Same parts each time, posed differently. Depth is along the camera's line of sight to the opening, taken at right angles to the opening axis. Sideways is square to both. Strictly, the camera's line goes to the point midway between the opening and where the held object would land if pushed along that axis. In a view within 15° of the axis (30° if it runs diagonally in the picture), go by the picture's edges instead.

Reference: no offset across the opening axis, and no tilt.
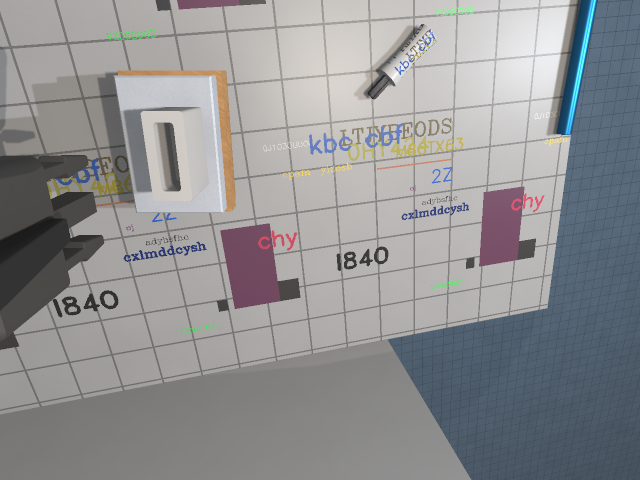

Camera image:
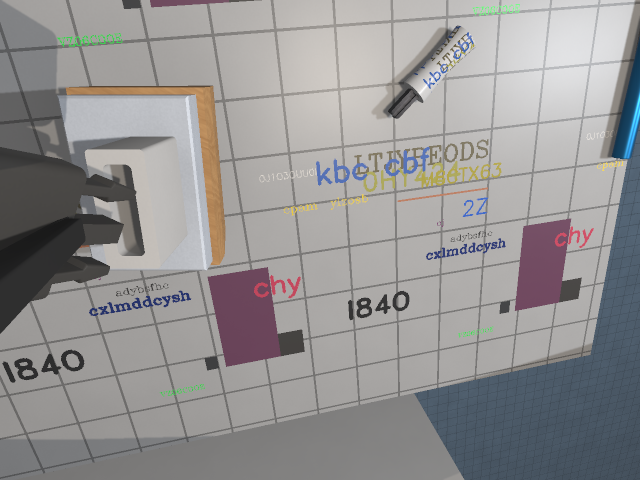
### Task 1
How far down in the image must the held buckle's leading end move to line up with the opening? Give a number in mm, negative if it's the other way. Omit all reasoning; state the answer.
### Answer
-0.5

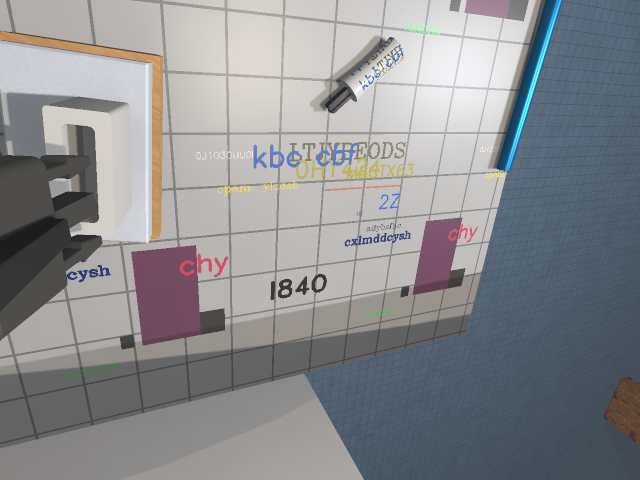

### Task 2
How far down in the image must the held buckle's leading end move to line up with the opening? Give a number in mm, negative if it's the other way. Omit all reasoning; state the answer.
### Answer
-4.1

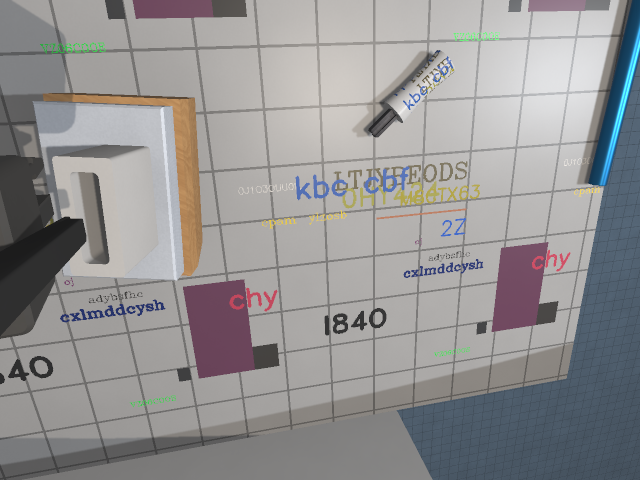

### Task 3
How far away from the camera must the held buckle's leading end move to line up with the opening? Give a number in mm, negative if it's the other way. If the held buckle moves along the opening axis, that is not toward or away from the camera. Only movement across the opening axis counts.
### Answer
-2.3
